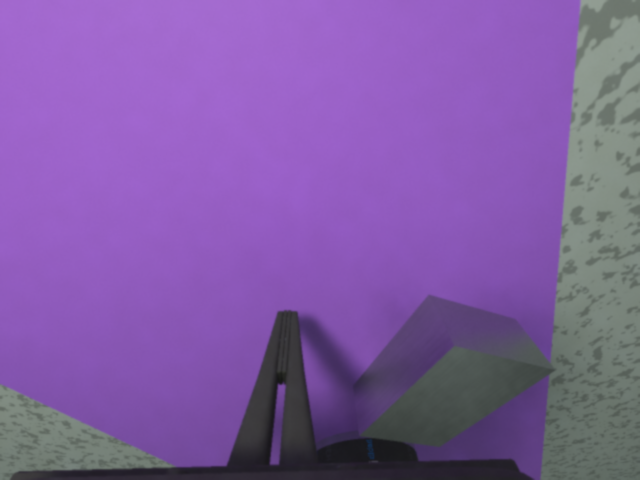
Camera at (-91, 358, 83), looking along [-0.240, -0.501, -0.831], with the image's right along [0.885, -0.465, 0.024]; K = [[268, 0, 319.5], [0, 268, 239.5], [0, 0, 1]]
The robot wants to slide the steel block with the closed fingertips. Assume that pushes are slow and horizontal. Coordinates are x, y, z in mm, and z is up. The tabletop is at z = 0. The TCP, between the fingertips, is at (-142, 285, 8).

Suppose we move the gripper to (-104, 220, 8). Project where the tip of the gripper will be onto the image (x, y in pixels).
(420, 367)

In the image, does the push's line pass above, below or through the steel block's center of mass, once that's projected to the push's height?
Through it

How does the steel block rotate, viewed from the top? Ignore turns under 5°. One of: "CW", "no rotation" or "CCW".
no rotation
